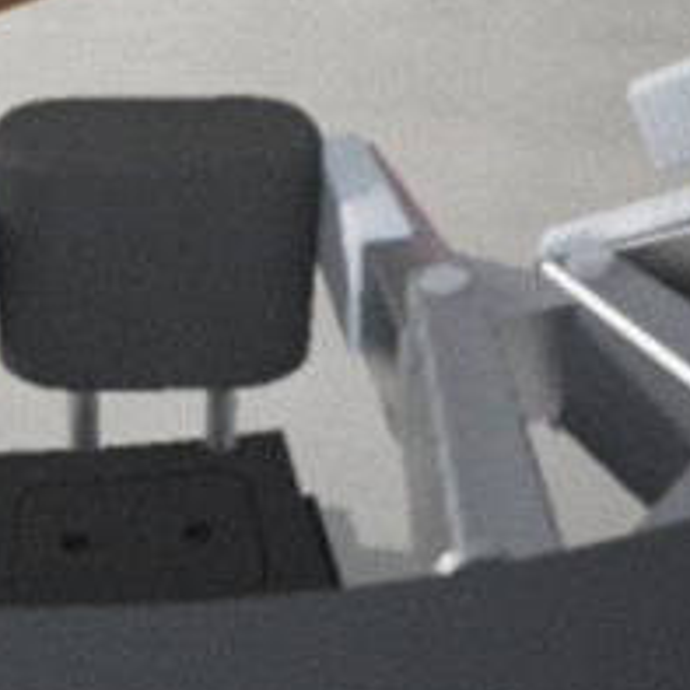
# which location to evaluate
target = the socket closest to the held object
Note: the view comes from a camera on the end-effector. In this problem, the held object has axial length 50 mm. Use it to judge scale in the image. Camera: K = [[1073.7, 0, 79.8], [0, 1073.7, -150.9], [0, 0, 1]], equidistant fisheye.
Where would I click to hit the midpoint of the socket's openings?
(136, 537)

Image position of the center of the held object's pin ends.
(151, 445)

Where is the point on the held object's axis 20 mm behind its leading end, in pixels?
(153, 330)

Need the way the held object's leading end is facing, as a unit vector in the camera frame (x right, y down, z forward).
[0.02, 0.99, 0.11]

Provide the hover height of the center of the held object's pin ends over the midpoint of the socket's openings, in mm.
23.0

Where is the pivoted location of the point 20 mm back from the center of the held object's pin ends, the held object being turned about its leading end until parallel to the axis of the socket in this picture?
(144, 331)

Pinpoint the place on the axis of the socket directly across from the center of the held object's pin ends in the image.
(128, 427)

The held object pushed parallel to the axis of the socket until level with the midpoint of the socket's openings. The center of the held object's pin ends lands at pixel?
(158, 556)

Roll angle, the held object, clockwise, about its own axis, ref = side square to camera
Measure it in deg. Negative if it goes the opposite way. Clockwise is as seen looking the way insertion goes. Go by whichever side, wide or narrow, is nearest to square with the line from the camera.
-2

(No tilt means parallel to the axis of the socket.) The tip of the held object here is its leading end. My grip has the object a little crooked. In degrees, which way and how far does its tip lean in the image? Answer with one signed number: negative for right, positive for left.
3°

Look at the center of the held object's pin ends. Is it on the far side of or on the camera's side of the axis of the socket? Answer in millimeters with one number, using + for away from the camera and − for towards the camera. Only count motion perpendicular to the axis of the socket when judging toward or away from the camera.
-4.8

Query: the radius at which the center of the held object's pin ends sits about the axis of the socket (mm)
5.7
